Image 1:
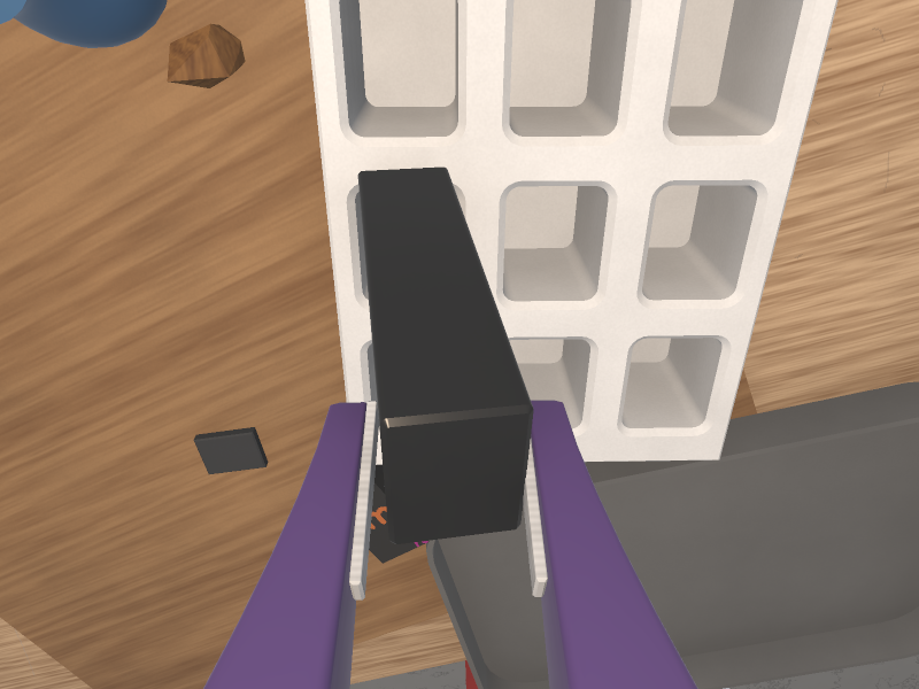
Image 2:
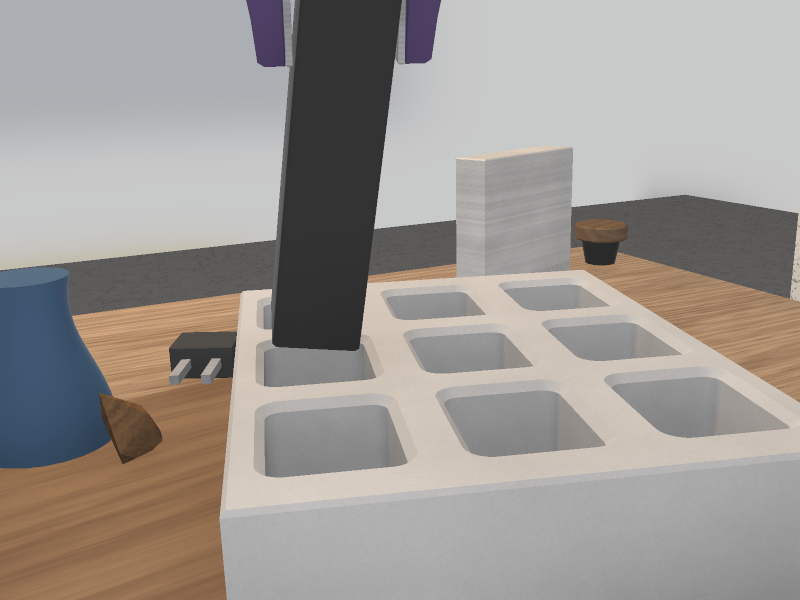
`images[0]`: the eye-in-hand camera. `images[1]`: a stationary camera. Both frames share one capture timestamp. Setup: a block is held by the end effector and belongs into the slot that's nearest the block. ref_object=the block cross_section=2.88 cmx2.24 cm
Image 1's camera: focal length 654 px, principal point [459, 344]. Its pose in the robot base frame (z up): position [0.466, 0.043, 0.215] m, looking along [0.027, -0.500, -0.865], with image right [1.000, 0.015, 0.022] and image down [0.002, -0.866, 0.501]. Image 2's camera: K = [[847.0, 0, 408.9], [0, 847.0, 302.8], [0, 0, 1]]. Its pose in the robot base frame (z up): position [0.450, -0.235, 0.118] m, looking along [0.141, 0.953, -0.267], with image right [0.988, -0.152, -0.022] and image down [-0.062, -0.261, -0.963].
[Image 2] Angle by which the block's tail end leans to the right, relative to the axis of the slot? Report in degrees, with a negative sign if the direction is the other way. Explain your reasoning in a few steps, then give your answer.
Tip at [313, 327]
50 mm back along its center line: [331, 144]
If it were straight, that would be at [302, 139]
The difference has a component of 27.9 px to the right
At about 3.99 px/mm, that's 27.9 / 3.99 = 7.0 mm
Its tail end leans asin(7.0 / 50) = 8° that way, so its tip points to the left
=> 8

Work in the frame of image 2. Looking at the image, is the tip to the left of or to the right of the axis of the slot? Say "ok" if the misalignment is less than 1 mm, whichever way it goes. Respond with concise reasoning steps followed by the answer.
Tip at [313, 327], slot at [317, 357]
Gap along the axis ≈ 5.2 mm
Pushed straight in, it lands at [314, 345]
Its miss has a component of 2.4 px to the left
Scale that way ≈ 3.78 px/mm
Offset = 2.4 / 3.78 = 0.6 mm
=> ok

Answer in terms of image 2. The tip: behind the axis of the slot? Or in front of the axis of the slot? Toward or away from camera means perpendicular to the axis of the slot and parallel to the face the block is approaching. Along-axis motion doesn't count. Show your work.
Image 2: tip at [313, 327], slot at [317, 357]
Image 1: tip at [405, 220], slot at [408, 249]
Let g be the gap along the axis, d the offset away from image 2's camera, and s the offset to the right in image 2
s ≈ -0.6 mm
In image 2 it looks 8.3 mm out along the axis: 0.95 g + 0.32 d = 8.3
In image 1 it looks -7.5 mm out along the axis: 0.37 g - 0.92 d - 0.1 s = -7.5
Solving: g = 5.3 mm, d = 10.3 mm
=> Behind

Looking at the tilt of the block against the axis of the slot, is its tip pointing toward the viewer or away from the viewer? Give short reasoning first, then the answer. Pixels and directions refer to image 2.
If it were straight, the block would be seen about 73° from end-on
It's seen about 66° from end-on
Its tail end leans 73 - 66 = 7° toward the viewer, so its tip points away from the viewer
=> Away

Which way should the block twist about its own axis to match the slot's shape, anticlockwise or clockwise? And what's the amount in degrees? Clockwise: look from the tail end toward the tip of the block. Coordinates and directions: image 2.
0 degrees
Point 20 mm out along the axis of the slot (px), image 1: [404, 280]
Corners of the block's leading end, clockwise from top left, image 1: [361, 173], [443, 168], [444, 262], [369, 267]
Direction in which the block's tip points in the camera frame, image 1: [-0.16, -0.60, 0.78]
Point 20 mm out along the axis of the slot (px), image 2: [313, 283]
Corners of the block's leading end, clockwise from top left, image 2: [274, 305], [346, 310], [355, 351], [275, 347]
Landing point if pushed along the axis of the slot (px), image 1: [406, 213]
